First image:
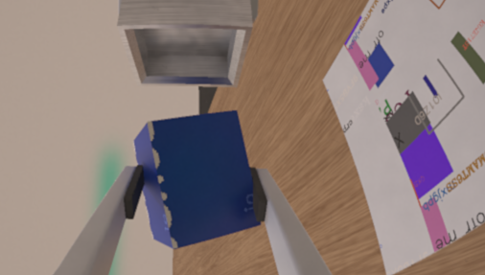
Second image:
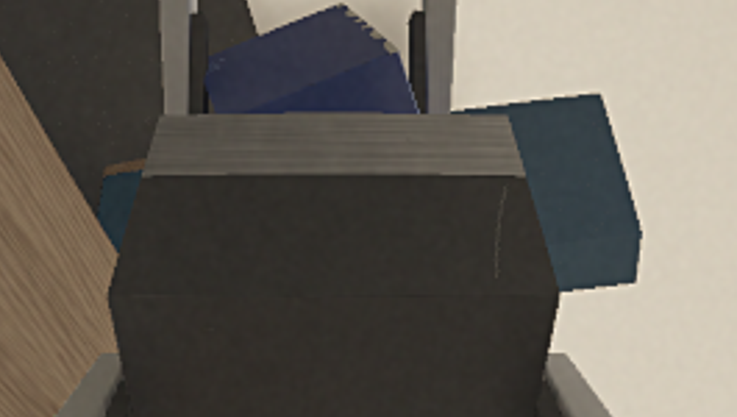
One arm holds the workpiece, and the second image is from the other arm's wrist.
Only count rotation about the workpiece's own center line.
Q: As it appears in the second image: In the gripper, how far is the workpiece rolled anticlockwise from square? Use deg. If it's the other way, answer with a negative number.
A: 19

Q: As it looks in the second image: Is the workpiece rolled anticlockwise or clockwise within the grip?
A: anticlockwise

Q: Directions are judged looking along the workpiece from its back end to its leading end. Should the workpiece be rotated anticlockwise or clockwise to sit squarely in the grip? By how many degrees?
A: 19° anticlockwise
